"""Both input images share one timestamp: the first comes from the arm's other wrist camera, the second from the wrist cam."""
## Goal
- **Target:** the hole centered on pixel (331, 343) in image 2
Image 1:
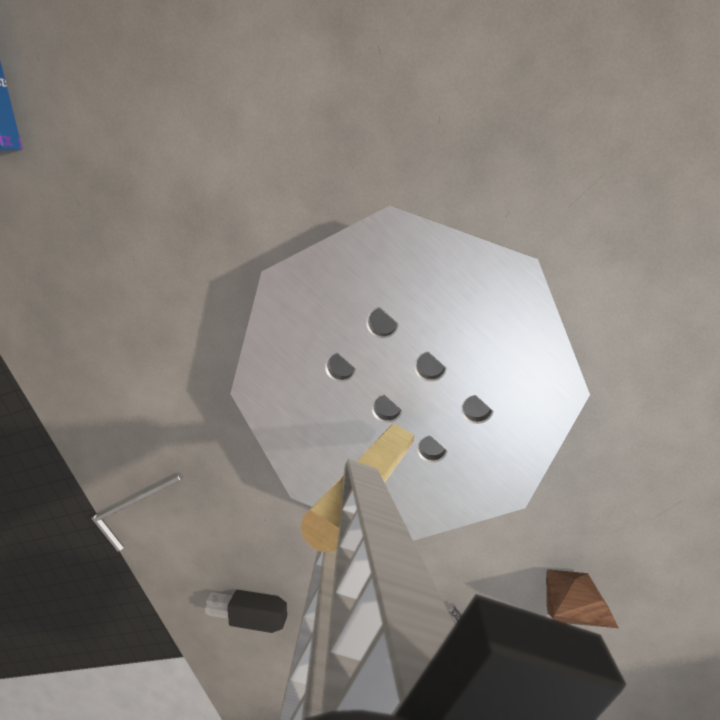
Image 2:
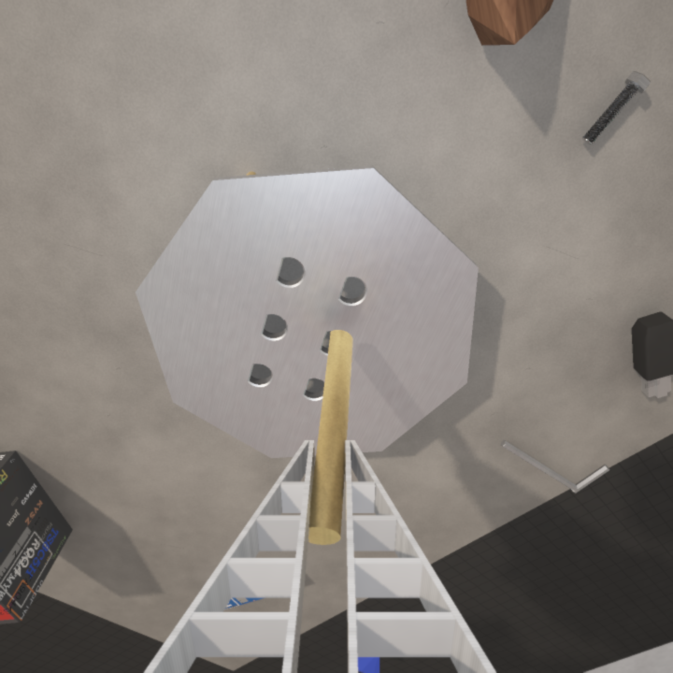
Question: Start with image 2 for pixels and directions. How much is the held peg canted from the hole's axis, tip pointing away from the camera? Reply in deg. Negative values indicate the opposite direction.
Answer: -12

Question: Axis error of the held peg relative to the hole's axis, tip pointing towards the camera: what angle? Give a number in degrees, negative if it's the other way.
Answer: 12

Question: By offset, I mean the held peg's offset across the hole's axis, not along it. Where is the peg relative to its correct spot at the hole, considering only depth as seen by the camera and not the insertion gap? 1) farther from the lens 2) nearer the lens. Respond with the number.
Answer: 2

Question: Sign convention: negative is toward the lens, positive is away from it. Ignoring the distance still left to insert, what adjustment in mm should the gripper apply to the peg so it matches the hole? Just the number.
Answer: 9

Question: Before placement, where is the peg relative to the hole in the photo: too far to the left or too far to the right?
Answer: It's too far to the right.

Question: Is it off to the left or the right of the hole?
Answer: right

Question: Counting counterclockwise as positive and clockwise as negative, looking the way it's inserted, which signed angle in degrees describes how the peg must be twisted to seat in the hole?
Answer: -19°

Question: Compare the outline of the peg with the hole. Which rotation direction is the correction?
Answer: Clockwise

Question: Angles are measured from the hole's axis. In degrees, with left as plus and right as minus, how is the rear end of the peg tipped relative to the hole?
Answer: +5°

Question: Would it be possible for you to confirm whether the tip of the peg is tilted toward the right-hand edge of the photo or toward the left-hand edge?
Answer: It is tilted toward the right-hand edge.
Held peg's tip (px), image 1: (400, 435)
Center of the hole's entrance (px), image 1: (386, 408)
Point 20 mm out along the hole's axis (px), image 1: (381, 428)
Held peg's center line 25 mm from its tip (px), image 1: (383, 455)
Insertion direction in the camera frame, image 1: [0.16, -0.32, 0.93]
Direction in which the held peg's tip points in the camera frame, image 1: [0.32, -0.15, 0.94]
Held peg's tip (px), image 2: (338, 340)
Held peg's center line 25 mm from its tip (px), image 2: (334, 385)
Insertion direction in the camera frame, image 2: [-0.02, -0.52, 0.85]
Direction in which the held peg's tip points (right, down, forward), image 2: [0.06, -0.69, 0.73]
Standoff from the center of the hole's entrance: 1.2 cm
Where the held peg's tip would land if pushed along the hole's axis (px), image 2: (338, 326)
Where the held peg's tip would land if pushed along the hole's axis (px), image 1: (402, 423)
